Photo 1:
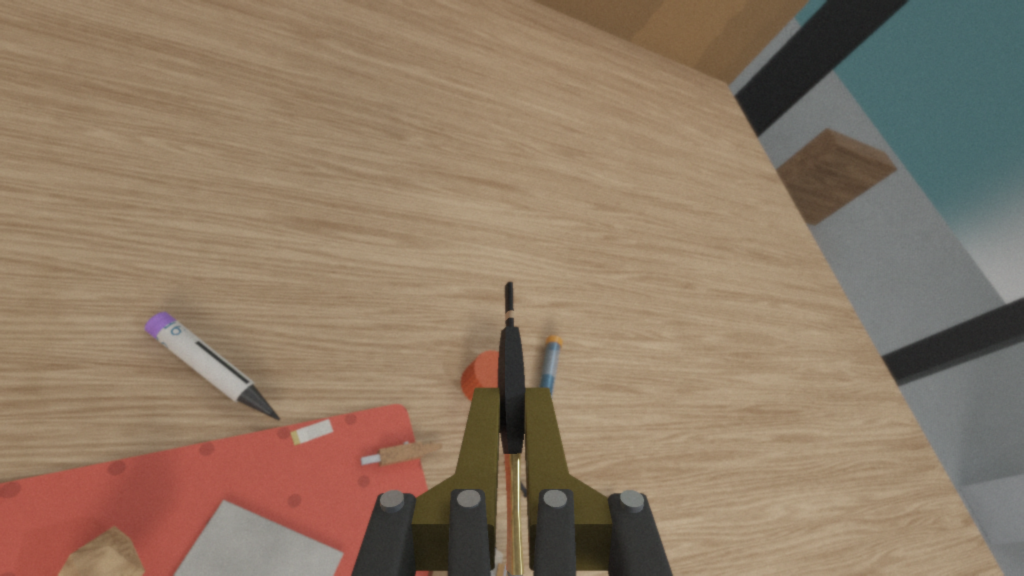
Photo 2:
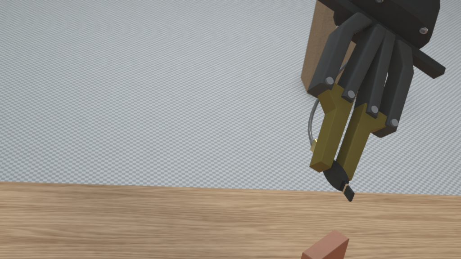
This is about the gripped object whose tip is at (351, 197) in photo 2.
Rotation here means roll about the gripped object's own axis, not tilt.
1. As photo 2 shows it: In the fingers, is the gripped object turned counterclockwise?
Yes

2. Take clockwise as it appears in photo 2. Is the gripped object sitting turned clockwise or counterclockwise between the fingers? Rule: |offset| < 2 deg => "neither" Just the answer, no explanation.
Counterclockwise
